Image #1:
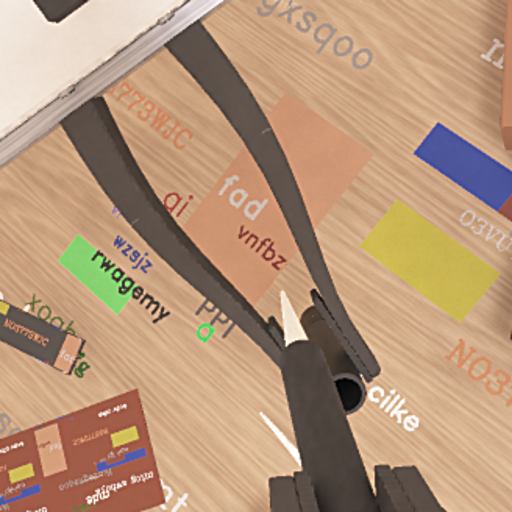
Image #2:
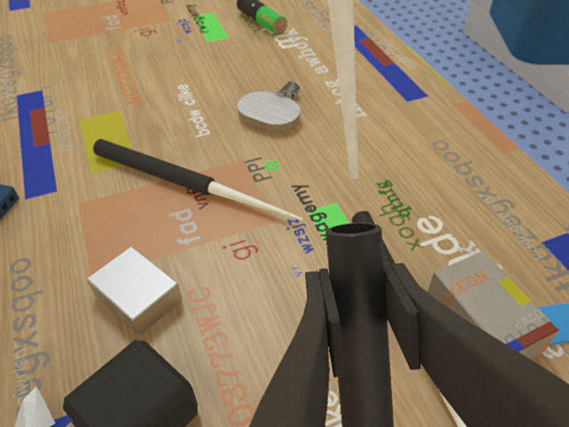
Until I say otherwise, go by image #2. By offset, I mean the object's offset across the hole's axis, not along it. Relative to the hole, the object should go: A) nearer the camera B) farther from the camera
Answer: B
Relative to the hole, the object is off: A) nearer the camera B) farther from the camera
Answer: A
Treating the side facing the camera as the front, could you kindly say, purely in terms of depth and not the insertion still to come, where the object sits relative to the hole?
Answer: In front of it
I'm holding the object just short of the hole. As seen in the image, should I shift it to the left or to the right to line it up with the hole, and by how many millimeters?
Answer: To the left, 1 mm
